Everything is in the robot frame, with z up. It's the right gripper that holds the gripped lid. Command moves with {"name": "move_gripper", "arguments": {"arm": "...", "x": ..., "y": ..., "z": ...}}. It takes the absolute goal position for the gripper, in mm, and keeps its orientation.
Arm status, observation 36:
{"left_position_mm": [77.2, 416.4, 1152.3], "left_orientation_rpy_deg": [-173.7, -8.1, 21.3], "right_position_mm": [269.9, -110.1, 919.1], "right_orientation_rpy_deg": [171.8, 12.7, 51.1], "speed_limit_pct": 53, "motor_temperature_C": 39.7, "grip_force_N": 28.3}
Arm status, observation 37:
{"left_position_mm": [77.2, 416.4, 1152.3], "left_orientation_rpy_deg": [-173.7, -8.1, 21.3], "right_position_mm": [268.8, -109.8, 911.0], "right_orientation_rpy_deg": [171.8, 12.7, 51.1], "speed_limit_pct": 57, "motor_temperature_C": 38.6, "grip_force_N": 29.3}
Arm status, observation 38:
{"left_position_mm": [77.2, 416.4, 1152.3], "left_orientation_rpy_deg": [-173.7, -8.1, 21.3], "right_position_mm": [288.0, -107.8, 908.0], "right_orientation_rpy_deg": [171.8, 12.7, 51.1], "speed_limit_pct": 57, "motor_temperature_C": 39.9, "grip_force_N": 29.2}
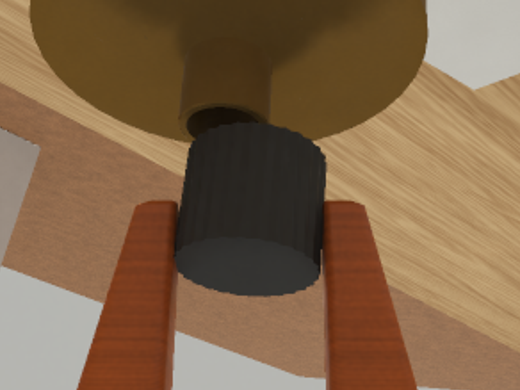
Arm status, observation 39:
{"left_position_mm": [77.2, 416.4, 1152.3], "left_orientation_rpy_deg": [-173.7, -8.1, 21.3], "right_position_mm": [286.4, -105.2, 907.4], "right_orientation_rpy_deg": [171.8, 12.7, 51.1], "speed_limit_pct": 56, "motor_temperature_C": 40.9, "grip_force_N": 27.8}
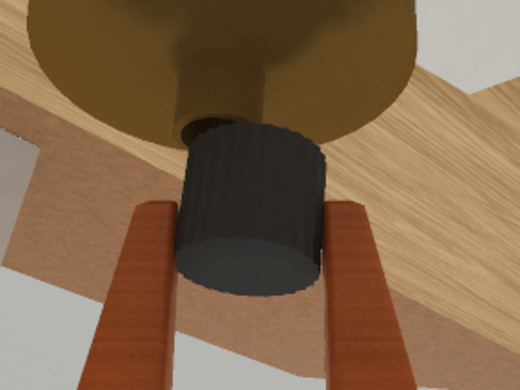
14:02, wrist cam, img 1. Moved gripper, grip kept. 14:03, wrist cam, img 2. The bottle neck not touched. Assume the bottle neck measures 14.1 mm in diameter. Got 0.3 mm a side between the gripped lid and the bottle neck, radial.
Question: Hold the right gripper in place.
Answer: {"name": "move_gripper", "arguments": {"arm": "right", "x": 286.4, "y": -105.2, "z": 907.4}}
